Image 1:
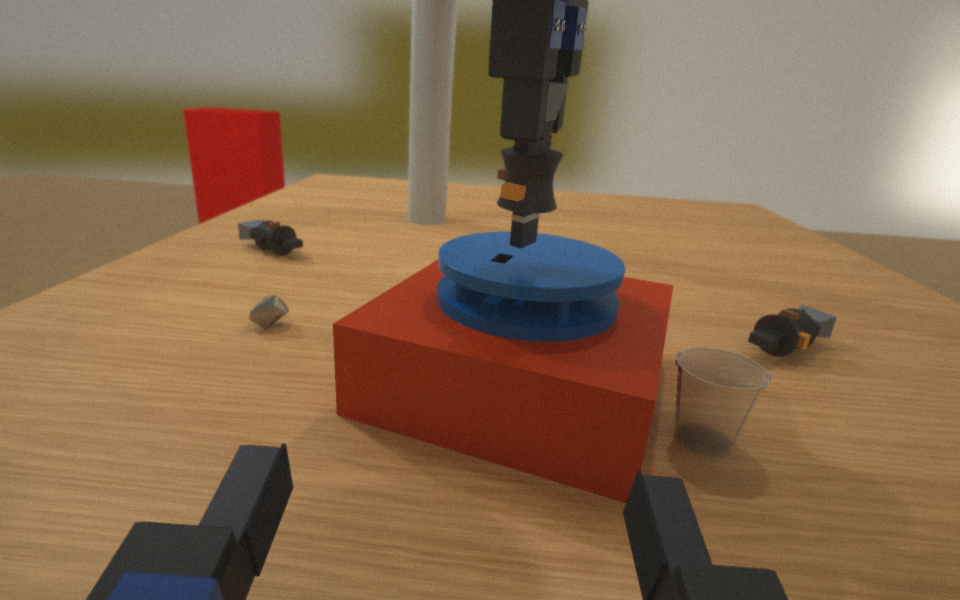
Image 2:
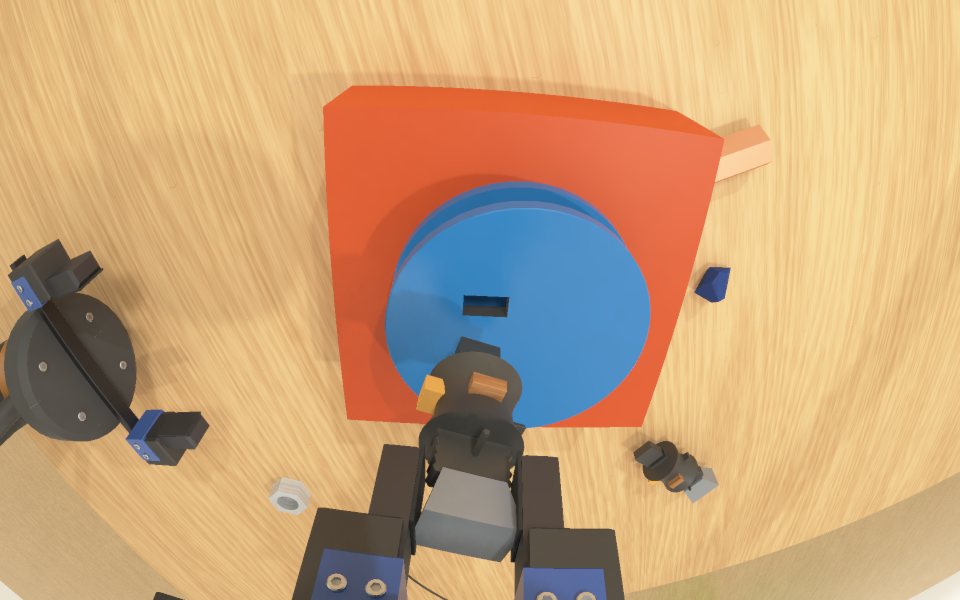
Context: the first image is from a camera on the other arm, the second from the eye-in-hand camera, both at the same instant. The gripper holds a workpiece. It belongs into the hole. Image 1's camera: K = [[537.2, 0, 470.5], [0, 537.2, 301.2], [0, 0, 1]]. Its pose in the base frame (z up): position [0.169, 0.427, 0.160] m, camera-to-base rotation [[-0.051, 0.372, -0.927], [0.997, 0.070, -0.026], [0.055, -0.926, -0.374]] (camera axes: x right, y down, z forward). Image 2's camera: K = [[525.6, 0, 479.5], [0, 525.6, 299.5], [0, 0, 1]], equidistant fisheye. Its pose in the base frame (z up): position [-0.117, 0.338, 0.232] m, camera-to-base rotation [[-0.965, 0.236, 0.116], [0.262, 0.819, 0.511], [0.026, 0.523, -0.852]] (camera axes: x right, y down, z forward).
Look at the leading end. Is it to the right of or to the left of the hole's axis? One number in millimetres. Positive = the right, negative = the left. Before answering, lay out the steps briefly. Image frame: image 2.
Leading end at (477, 348), hole at (485, 306)
Gap along the axis ≈ 10.0 mm
Pushed straight in, it lands at (477, 332)
Its miss has a component of 9.7 px to the left
Scale that way ≈ 2.84 px/mm
Offset = 9.7 / 2.84 = 3.4 mm
Answer: -3.4

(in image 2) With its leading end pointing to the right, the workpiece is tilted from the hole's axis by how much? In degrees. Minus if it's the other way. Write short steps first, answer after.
Leading end at (477, 348)
50 mm back along its center line: (470, 461)
If it were straight, that would be at (482, 459)
The difference has a component of 12.1 px to the left
At about 3.71 px/mm, that's 12.1 / 3.71 = 3.3 mm
Its tail end leans asin(3.3 / 50) = 4° that way, so its leading end points to the right
Answer: +4

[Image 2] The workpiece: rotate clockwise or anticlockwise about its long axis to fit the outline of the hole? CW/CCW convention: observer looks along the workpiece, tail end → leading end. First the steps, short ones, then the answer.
Across its leading end, its midline runs from (459, 343) to (496, 354)
Matched to the hole, that would run from (458, 347) to (497, 350)
So it's rolled about 15° clockwise
Answer: Anticlockwise

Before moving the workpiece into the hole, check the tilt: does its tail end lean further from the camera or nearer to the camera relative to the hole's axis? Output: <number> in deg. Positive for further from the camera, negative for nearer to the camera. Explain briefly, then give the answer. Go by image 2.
If it were straight, the workpiece would be seen about 37° from end-on
It's seen about 38° from end-on
Its tail end leans 38 - 37 = 1° further from the camera, so its leading end points nearer to the camera
Answer: +1

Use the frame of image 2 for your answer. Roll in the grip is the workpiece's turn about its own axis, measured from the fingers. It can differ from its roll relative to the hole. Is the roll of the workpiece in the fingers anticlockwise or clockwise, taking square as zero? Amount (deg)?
15° clockwise

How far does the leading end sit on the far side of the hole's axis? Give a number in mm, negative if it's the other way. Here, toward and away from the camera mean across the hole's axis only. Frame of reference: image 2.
+10.7

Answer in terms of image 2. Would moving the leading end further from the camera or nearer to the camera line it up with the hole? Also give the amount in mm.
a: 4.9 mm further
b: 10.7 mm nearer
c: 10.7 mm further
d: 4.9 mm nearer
b

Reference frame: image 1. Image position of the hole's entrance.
(502, 258)

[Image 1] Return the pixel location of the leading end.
(523, 243)

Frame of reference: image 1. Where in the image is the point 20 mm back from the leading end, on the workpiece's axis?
(526, 204)

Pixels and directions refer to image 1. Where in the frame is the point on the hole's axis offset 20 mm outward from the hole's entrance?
(505, 220)

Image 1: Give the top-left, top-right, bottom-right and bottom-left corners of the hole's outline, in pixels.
(489, 261), (499, 253), (514, 255), (504, 263)

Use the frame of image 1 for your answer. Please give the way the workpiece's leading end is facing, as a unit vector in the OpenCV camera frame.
[-0.05, 0.90, 0.44]

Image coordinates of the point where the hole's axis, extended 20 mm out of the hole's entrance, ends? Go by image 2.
(487, 340)

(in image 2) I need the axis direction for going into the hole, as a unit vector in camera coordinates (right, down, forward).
[-0.03, -0.52, 0.85]

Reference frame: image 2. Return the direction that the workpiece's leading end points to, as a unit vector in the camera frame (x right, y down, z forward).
[0.04, -0.54, 0.84]

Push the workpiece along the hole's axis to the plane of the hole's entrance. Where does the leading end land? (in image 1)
(521, 263)
